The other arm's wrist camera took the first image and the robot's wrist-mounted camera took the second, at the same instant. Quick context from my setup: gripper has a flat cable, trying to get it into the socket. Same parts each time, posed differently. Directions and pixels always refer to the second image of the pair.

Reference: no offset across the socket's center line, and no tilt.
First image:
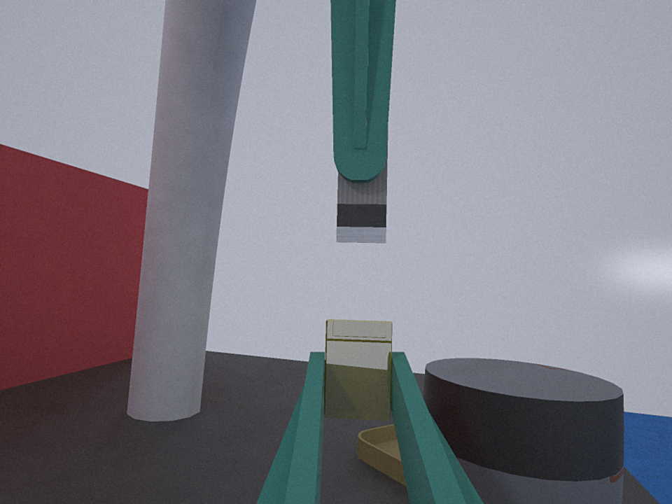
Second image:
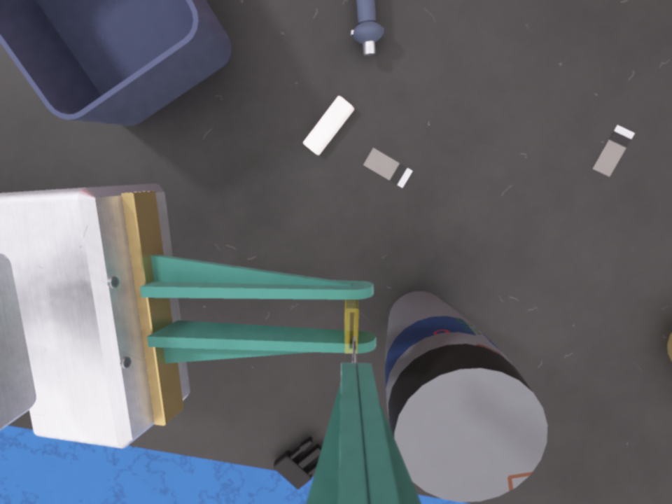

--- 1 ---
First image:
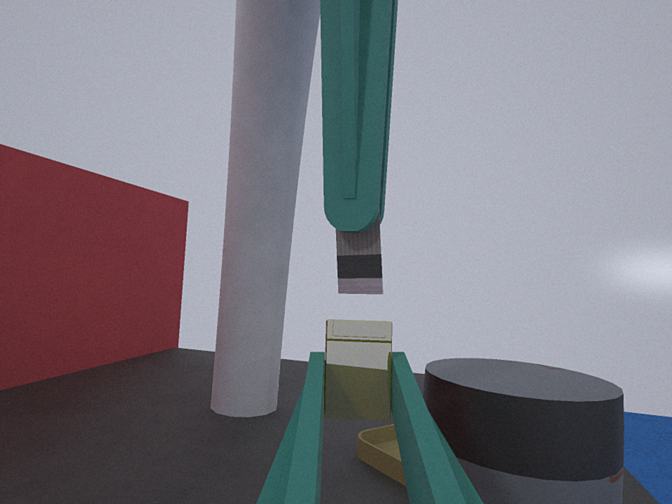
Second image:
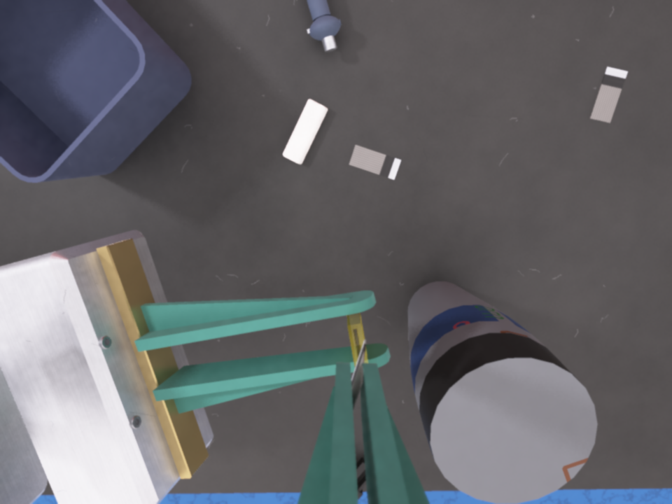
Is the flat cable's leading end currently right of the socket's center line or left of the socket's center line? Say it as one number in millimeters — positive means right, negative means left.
-0.1
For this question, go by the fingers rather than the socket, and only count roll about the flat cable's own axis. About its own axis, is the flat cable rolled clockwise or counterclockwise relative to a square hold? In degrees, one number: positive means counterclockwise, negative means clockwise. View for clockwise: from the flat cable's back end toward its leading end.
-15
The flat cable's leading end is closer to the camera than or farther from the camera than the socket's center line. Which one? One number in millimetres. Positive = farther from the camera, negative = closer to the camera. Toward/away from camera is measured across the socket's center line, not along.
0.1
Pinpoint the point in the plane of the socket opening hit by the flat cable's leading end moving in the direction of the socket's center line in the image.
[358, 349]

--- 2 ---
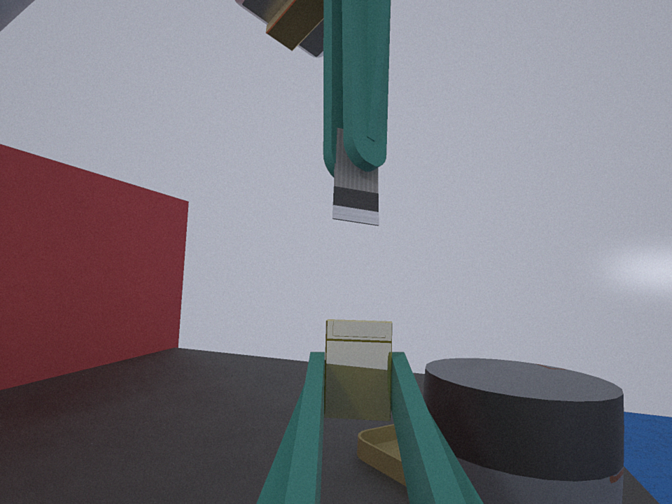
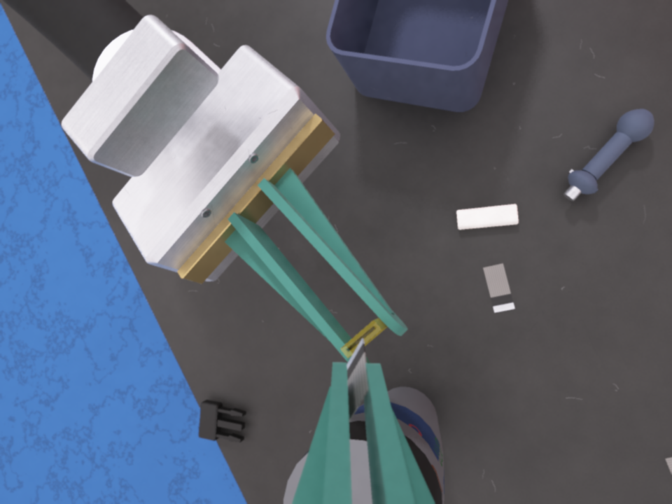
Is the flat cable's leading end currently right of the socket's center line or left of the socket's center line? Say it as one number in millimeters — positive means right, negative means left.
3.5
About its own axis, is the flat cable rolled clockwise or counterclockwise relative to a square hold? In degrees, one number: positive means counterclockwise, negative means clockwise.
-27
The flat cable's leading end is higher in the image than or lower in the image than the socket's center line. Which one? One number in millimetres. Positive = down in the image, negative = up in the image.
1.6
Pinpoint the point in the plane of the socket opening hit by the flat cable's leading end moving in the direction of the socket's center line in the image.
[370, 344]

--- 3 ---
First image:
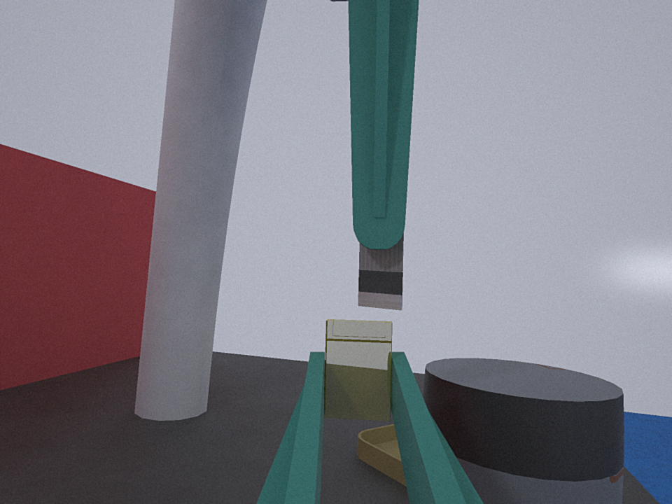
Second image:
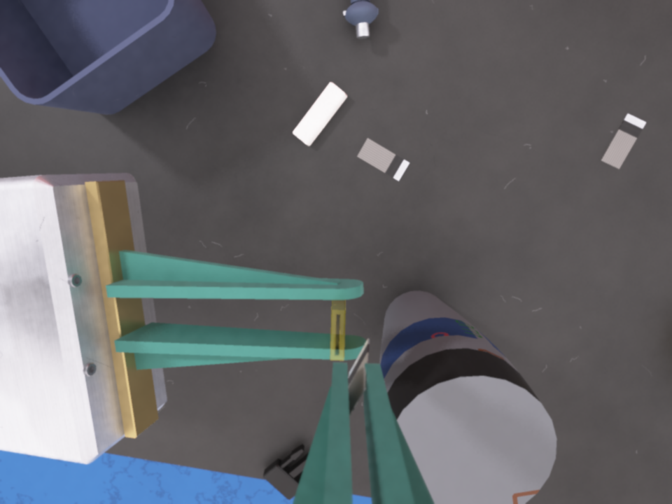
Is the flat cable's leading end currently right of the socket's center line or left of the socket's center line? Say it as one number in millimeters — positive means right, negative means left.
6.3
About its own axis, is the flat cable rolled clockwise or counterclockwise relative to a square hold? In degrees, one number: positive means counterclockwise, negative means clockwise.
-25
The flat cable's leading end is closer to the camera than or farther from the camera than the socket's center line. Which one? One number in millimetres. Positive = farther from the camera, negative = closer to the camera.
5.6
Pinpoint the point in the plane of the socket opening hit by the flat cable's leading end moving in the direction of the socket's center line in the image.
[358, 351]
